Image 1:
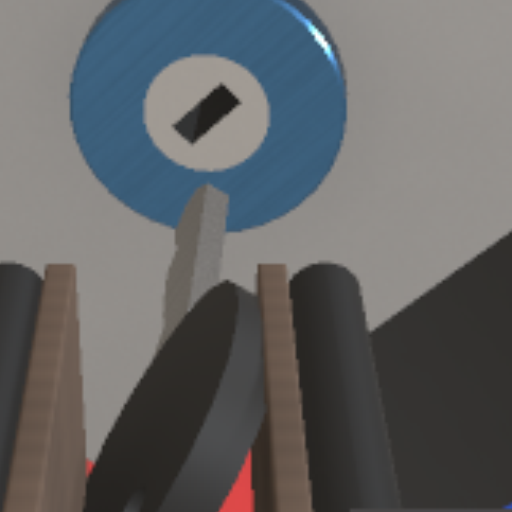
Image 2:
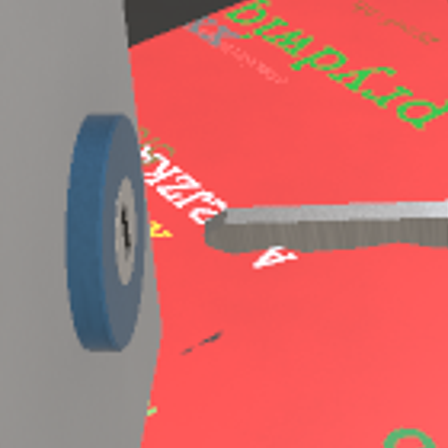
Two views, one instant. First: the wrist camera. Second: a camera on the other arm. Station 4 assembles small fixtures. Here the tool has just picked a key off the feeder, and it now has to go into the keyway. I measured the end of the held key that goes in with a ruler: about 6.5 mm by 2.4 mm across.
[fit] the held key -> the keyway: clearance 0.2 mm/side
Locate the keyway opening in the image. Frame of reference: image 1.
(206, 114)
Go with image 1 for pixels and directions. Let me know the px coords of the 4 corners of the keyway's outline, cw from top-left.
(171, 126), (221, 82), (241, 102), (191, 145)
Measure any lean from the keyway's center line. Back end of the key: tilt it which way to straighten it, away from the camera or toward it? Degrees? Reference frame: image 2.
Away from the camera, 3°
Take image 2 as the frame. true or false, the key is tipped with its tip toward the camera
false
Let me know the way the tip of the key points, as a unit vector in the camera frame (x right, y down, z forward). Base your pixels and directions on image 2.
[-0.99, 0.05, 0.16]
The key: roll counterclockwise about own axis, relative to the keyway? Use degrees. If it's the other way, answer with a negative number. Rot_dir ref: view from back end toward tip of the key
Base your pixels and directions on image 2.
+15
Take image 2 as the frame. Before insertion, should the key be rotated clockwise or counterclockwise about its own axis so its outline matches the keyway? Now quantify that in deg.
15 degrees clockwise
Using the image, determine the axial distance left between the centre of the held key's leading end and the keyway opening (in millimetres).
9
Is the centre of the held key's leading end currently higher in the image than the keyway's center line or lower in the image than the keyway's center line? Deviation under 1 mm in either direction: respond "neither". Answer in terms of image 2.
neither
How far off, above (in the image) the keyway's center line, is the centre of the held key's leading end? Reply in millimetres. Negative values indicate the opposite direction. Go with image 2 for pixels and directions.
0
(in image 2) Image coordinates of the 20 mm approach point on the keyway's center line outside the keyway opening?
(296, 231)
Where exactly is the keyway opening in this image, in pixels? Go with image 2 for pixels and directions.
(125, 231)
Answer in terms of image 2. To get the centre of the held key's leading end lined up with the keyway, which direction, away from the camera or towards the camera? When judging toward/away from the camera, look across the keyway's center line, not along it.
Towards
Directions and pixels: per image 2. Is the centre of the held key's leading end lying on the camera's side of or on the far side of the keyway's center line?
Far side
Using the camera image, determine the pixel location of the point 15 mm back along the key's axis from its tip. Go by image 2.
(330, 229)
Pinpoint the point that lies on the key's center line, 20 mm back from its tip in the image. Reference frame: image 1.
(186, 304)
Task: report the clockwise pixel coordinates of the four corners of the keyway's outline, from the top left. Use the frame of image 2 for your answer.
(124, 200), (130, 247), (127, 262), (120, 214)
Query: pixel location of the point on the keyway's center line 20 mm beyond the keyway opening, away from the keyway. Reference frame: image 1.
(186, 211)
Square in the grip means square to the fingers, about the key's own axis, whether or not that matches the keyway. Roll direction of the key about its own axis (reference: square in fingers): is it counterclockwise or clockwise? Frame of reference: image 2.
Clockwise
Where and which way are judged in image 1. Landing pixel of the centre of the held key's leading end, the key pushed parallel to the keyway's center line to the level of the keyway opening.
(210, 160)
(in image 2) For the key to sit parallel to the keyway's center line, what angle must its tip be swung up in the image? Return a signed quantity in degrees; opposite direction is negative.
+2
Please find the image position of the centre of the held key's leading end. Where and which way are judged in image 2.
(205, 233)
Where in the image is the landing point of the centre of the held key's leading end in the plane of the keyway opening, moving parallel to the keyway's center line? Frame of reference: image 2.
(133, 233)
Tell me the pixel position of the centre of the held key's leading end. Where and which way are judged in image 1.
(202, 202)
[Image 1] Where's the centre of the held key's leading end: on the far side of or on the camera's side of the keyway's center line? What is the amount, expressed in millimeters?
5 mm to the far side
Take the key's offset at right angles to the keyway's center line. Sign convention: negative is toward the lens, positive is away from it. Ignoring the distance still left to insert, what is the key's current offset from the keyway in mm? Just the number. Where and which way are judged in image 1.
5
